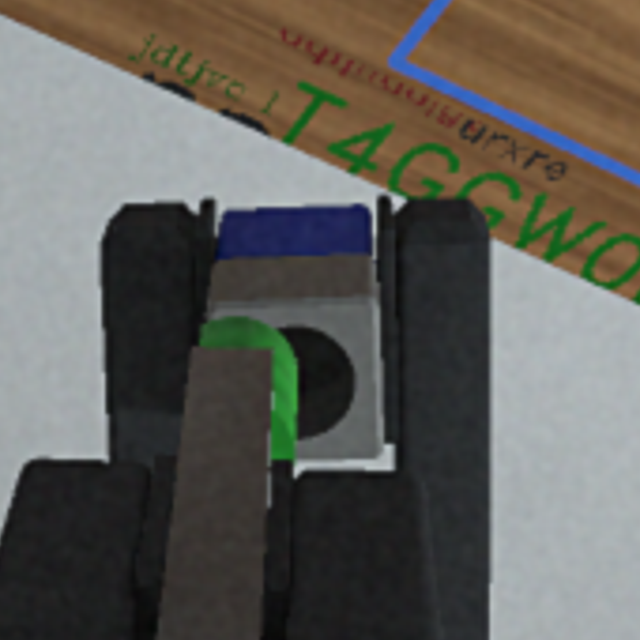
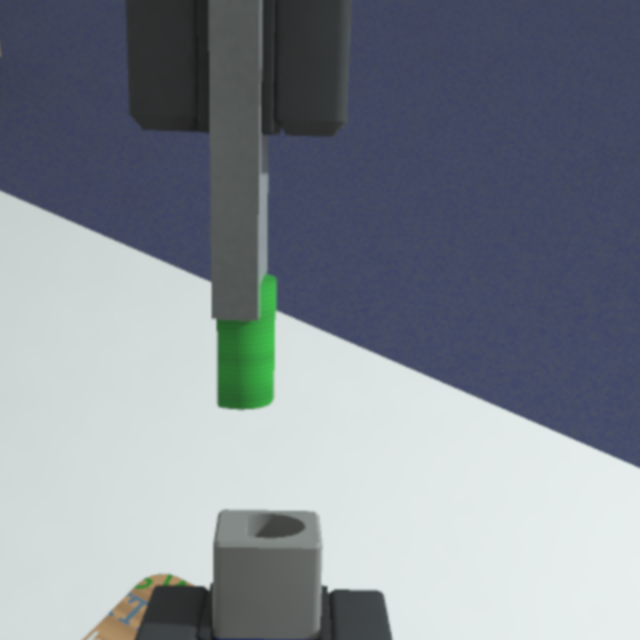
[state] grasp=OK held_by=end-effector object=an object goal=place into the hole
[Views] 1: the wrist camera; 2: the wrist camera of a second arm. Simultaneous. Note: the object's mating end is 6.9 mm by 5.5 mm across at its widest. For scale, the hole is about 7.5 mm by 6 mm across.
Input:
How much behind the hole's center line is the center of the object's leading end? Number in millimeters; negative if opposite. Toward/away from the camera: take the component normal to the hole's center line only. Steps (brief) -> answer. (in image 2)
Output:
Image 2: leading end at (239, 400), hole at (268, 525)
Image 1: leading end at (236, 370), hole at (295, 383)
Let g be the gap along the axis, d the offset away from image 2's camera, and s the offset to the right in image 2
s ≈ -3.0 mm
In image 2 it looks 12.6 mm out along the axis: 0.94 g + 0.33 d = 12.6
In image 1 it looks -0.6 mm out along the axis: 0.32 g - 0.95 d - 0.08 s = -0.6
Solving: g = 11.7 mm, d = 4.8 mm
Answer: 4.8

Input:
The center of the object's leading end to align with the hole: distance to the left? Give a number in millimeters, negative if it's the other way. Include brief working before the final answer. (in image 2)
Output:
Leading end at (239, 400), hole at (268, 525)
Gap along the axis ≈ 11.6 mm
Pushed straight in, it lands at (239, 510)
Its miss has a component of 29.2 px to the left
Scale that way ≈ 9.72 px/mm
Offset = 29.2 / 9.72 = 3.0 mm
Answer: -3.0

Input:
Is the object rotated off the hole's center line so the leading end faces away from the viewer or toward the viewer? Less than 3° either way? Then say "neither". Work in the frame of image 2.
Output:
away
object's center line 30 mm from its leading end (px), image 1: (217, 612)
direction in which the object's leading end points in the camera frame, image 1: [0.01, -0.39, 0.92]
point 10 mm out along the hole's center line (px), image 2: (270, 428)
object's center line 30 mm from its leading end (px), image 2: (240, 72)
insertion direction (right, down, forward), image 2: [-0.03, 0.93, 0.37]
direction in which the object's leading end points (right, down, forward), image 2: [-0.03, 0.90, 0.43]
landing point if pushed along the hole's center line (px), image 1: (242, 311)

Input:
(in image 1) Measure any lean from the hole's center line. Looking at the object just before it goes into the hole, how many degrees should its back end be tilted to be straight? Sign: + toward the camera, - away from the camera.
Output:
+4°
